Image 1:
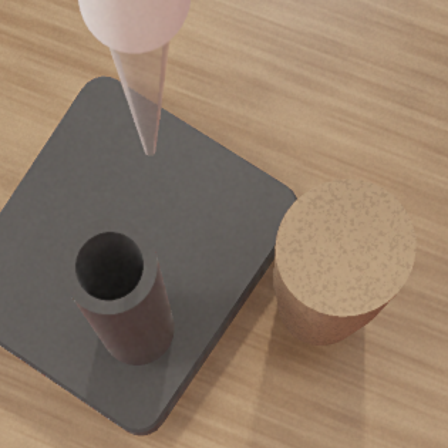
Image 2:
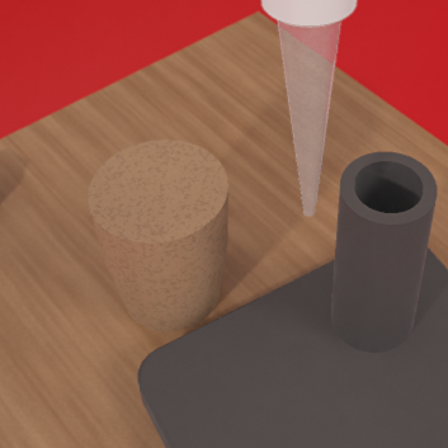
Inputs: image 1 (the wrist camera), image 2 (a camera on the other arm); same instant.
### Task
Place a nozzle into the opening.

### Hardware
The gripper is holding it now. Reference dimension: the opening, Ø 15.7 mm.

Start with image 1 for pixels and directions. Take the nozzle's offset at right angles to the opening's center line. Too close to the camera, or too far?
Too far.
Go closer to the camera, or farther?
Closer.
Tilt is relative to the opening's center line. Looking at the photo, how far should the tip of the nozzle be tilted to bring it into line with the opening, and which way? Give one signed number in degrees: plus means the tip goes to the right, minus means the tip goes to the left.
2°
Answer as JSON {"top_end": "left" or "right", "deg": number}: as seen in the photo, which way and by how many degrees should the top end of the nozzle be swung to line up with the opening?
{"top_end": "left", "deg": 2}
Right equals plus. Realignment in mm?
-16.0 mm
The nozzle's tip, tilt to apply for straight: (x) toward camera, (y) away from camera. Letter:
x
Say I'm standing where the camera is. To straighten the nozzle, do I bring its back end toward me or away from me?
Away
